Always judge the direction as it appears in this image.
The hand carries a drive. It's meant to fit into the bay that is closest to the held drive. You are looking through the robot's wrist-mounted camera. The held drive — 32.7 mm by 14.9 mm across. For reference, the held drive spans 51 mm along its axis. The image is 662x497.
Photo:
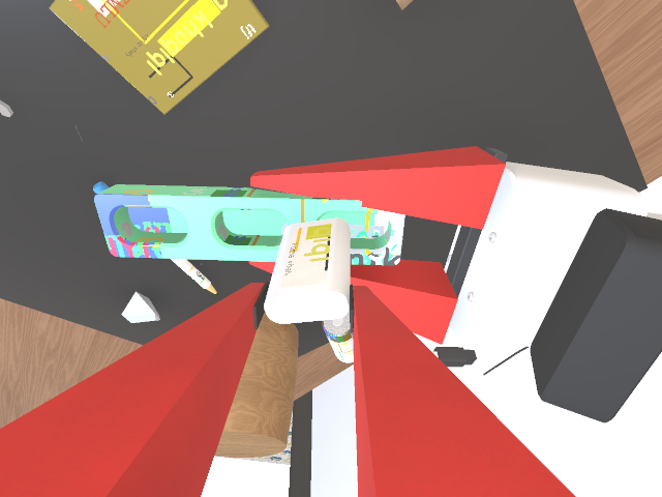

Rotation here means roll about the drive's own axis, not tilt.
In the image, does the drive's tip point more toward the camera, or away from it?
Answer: Away
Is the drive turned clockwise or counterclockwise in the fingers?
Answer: Counterclockwise
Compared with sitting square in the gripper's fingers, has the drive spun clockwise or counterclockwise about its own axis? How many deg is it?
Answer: Counterclockwise, 11 deg
